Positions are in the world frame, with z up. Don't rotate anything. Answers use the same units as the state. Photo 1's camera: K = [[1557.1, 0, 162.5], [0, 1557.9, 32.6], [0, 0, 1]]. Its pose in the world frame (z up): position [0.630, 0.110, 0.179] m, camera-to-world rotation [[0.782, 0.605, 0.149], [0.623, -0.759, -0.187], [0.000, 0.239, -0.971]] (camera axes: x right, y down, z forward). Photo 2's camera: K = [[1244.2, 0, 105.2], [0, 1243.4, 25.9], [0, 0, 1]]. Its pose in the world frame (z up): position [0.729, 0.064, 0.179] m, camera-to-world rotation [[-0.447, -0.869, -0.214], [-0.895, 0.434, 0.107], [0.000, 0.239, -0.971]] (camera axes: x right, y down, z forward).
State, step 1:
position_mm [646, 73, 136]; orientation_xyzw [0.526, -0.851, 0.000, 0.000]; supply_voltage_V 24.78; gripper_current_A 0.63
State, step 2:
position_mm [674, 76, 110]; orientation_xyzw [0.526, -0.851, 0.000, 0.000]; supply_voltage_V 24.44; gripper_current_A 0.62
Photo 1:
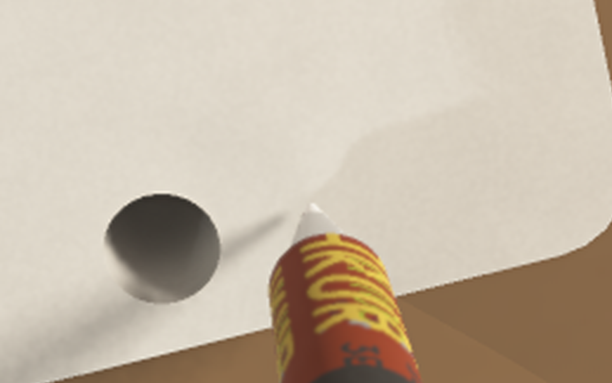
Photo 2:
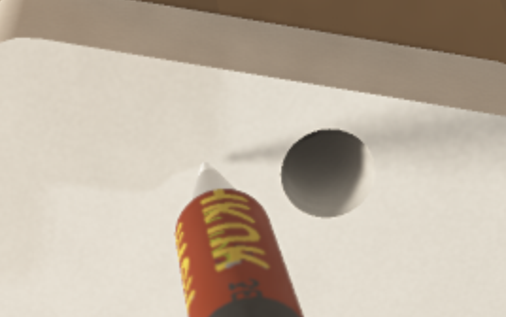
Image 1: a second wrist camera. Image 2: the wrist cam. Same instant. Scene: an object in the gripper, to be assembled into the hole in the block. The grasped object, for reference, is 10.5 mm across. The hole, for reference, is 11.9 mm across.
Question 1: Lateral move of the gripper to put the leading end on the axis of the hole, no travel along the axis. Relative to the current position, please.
[-8, -13, 0]
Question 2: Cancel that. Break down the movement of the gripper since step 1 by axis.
[28, 3, -26]
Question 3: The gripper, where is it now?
[674, 76, 110]
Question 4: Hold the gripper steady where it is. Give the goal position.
[674, 76, 110]
